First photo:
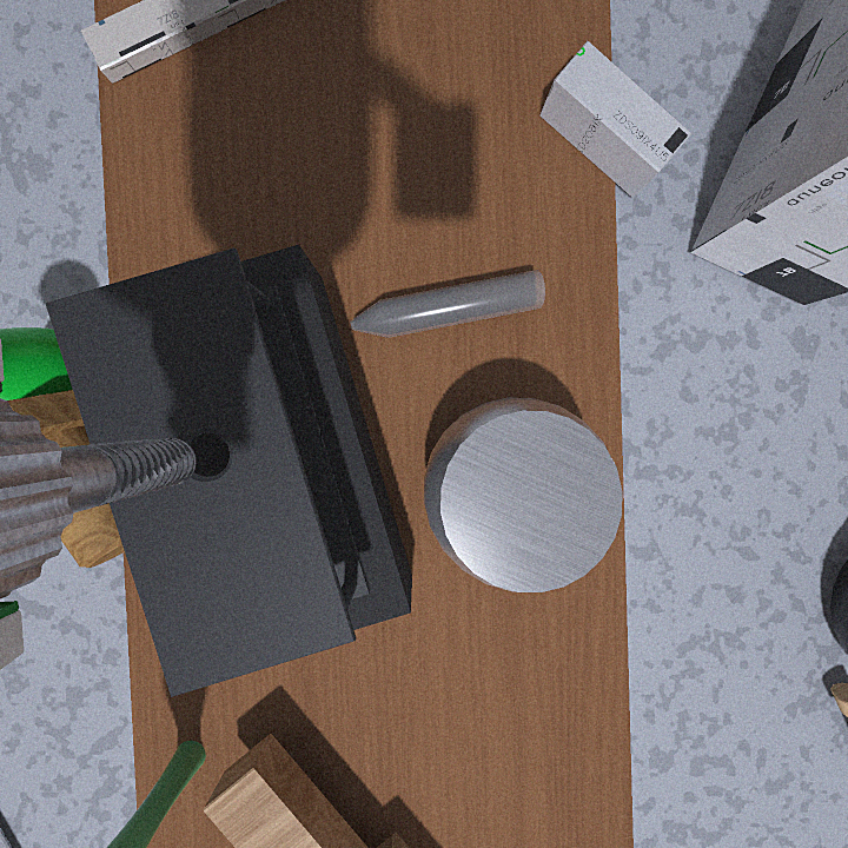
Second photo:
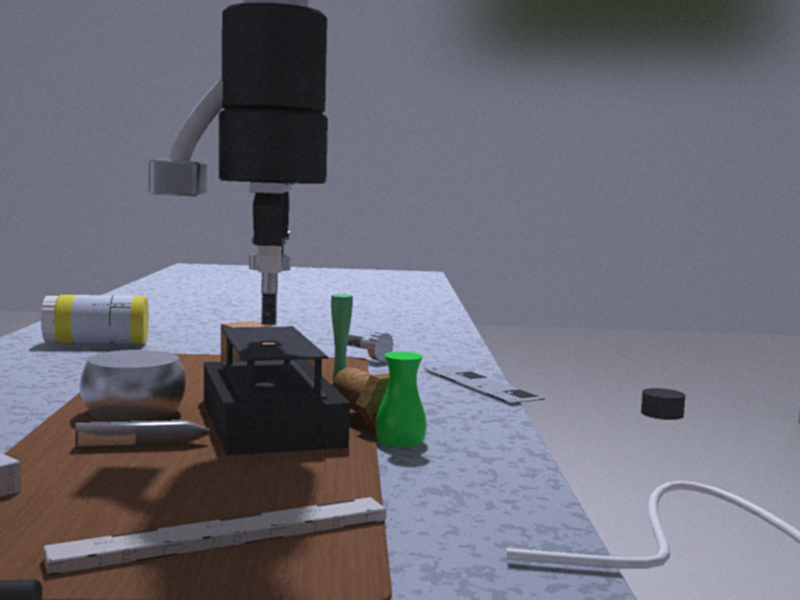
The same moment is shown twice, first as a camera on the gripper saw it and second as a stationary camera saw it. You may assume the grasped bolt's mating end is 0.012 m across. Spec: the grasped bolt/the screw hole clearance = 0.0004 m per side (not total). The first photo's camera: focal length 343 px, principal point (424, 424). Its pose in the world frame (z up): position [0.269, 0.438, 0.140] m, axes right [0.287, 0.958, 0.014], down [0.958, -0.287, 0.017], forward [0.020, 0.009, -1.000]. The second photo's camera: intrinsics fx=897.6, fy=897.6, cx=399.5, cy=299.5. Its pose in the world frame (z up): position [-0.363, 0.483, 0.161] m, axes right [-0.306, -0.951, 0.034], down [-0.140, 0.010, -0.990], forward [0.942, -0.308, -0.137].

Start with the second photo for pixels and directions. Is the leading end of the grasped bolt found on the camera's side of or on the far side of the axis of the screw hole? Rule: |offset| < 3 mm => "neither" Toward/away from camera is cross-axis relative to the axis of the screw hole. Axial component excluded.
neither
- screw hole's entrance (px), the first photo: (205, 455)
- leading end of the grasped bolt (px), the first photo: (173, 461)
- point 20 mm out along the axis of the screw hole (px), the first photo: (151, 464)
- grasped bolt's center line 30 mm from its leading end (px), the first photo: (41, 484)
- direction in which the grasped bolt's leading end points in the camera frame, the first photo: [-0.01, -0.02, 1.00]
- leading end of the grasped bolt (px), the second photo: (268, 324)
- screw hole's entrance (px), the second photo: (268, 342)
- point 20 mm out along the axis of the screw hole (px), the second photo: (268, 314)
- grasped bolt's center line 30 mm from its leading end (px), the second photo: (269, 282)
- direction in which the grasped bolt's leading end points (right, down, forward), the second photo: [-0.04, 0.99, 0.13]
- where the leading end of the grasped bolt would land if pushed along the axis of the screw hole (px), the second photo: (268, 342)
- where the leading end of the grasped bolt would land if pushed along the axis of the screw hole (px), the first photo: (205, 455)
